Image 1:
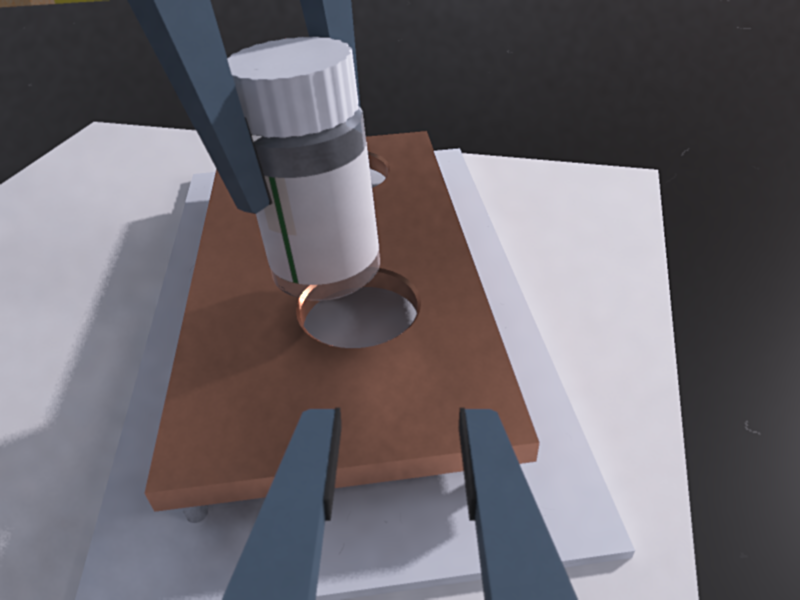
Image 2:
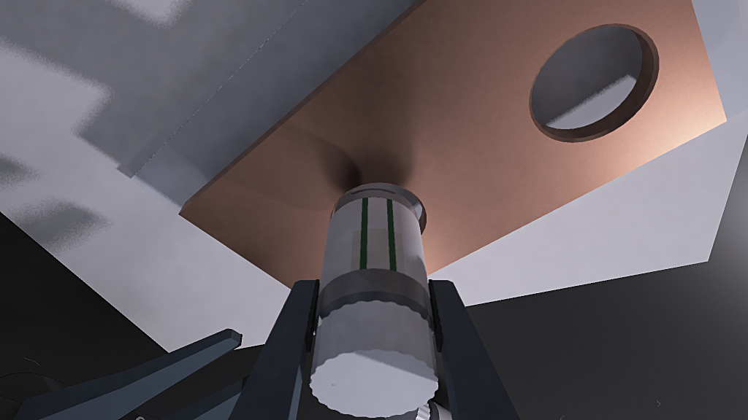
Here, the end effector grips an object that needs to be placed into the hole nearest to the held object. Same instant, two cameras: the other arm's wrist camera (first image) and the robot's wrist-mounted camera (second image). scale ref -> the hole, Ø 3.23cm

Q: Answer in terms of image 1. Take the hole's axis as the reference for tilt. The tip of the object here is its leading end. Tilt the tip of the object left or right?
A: Left
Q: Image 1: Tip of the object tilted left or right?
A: Right
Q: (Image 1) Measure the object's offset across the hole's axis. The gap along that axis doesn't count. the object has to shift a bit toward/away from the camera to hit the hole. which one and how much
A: toward, 4.1 mm
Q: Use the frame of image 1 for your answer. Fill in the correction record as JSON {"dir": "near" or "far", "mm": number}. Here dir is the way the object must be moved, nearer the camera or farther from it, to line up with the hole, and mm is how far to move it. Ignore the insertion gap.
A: {"dir": "near", "mm": 4.1}
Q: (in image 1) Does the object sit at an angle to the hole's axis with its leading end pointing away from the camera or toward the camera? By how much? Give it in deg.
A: 2° toward
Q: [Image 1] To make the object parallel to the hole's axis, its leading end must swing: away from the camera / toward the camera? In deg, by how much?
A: 2° away
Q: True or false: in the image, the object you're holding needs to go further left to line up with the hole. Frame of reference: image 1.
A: False
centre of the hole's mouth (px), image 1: (358, 304)
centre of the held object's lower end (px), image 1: (327, 271)
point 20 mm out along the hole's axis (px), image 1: (352, 244)
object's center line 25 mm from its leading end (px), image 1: (311, 188)
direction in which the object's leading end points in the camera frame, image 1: [0.08, 0.78, 0.62]
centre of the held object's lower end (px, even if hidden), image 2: (373, 221)
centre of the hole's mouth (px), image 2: (378, 221)
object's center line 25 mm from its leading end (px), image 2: (373, 278)
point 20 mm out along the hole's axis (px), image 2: (379, 262)
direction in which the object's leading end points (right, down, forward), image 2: [0.00, -0.60, 0.80]
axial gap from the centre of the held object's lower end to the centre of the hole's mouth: 9.3 mm
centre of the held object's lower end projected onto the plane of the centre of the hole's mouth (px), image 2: (373, 203)
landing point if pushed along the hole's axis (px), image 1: (331, 298)
